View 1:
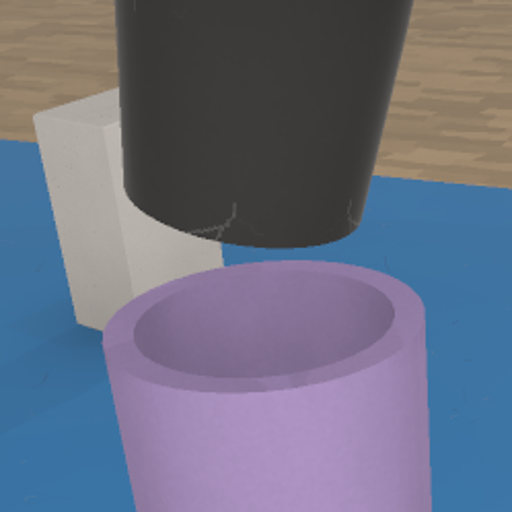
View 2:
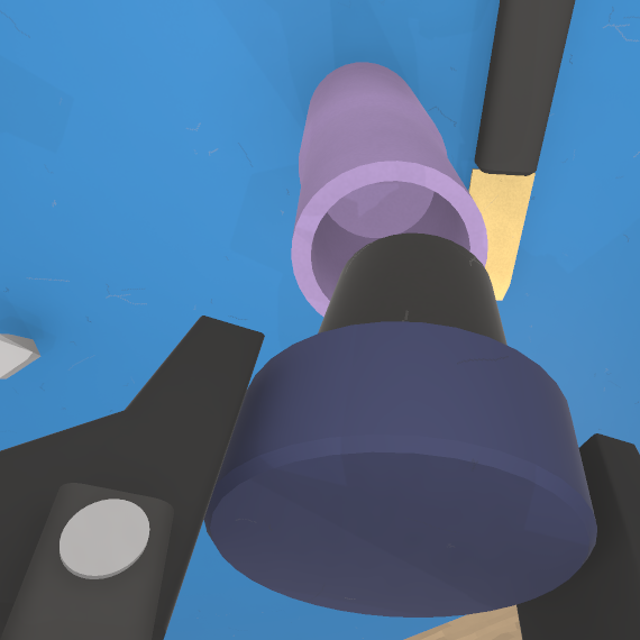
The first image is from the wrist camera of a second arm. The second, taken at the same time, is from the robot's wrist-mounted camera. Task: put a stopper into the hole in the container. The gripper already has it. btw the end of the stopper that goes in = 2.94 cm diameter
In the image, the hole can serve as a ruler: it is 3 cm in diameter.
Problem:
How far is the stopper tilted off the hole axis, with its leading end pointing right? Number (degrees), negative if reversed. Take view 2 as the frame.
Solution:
+11

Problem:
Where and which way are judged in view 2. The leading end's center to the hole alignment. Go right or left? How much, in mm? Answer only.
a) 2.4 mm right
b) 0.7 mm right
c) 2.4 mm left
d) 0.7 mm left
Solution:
c

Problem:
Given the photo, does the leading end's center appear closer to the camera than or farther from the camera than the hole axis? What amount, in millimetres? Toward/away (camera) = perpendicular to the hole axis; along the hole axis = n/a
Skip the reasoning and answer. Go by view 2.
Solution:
1.4 mm farther

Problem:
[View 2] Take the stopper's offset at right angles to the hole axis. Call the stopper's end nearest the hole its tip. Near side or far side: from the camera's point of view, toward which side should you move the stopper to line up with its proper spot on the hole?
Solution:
Near side

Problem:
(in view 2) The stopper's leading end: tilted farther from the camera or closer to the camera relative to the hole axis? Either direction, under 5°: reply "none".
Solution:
closer
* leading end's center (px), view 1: [244, 197]
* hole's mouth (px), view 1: [264, 319]
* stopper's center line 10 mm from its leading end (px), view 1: [253, 103]
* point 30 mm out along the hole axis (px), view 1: [230, 35]
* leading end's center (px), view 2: [415, 298]
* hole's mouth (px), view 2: [392, 258]
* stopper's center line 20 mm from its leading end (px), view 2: [409, 392]
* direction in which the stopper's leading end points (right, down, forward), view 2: [0.03, -0.67, 0.75]
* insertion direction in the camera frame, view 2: [-0.14, -0.55, 0.83]
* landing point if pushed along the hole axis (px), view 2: [406, 262]
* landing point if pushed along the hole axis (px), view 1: [258, 311]
